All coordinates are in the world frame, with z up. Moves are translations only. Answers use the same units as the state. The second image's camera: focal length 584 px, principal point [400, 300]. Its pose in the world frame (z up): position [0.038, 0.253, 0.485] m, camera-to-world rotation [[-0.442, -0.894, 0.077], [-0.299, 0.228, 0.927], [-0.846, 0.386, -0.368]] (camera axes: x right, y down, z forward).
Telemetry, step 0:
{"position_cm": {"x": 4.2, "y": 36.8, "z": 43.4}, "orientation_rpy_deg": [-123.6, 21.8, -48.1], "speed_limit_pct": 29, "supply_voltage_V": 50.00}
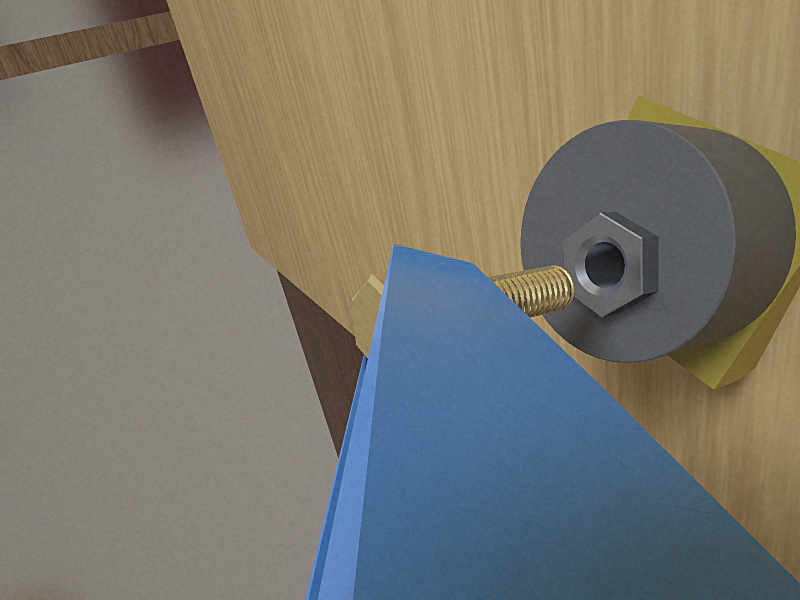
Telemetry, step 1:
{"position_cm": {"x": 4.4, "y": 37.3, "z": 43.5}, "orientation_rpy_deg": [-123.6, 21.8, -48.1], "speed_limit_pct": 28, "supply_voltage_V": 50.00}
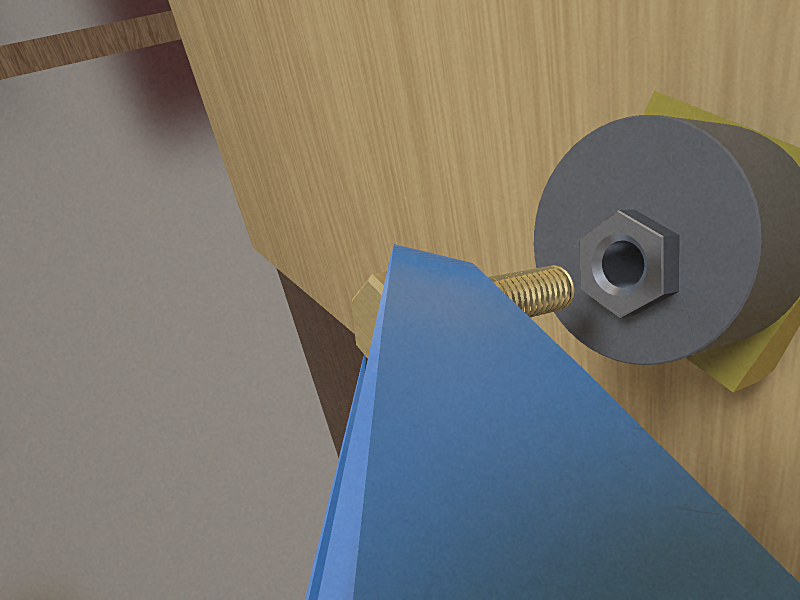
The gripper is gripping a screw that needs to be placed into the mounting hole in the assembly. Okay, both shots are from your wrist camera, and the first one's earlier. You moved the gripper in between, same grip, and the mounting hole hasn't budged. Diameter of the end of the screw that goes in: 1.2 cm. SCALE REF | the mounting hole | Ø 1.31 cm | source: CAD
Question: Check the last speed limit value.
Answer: 28%

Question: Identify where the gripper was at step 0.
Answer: {"x": 4.2, "y": 36.8, "z": 43.4}
